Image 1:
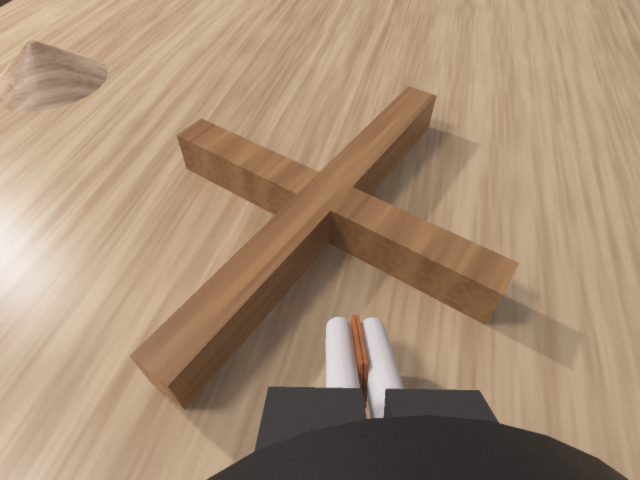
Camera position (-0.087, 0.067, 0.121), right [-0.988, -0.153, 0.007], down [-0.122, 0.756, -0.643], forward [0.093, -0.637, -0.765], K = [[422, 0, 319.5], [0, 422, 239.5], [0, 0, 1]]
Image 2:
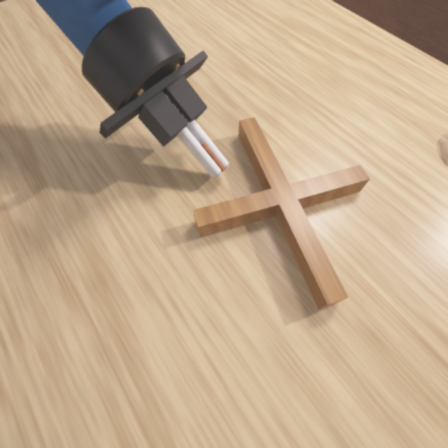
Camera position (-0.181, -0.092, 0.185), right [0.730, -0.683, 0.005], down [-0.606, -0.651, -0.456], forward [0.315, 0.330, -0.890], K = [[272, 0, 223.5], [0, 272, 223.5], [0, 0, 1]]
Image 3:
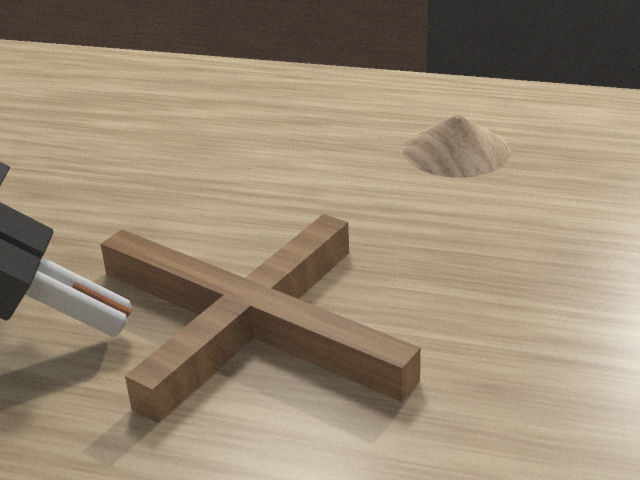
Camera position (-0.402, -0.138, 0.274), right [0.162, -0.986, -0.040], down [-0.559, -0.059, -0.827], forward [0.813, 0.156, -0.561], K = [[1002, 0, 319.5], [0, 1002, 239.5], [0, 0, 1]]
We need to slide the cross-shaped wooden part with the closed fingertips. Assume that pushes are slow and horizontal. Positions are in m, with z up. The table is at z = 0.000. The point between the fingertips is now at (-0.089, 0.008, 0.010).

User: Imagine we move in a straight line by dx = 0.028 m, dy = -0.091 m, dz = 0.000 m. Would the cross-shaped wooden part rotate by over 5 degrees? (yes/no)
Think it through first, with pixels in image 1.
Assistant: The push goes from (354, 333) to (310, 136).
In image 1, it goes mostly up.
The center of mass is at (324, 207).
The push's line passes through the center of mass.
Pushing up, through the center of mass, slides it with almost no turn.
Answer: no

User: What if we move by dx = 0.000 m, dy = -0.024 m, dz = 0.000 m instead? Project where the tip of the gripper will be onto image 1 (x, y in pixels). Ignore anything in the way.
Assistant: (361, 267)
